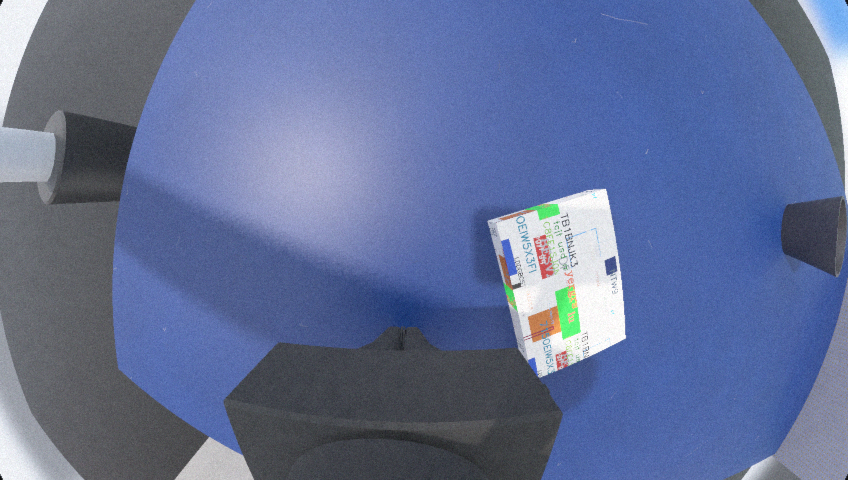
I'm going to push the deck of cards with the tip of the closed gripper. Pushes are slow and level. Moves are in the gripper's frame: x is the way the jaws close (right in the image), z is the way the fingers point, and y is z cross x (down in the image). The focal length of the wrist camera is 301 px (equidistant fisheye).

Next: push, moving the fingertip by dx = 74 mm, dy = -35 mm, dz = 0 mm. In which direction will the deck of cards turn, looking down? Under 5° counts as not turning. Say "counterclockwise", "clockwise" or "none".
clockwise
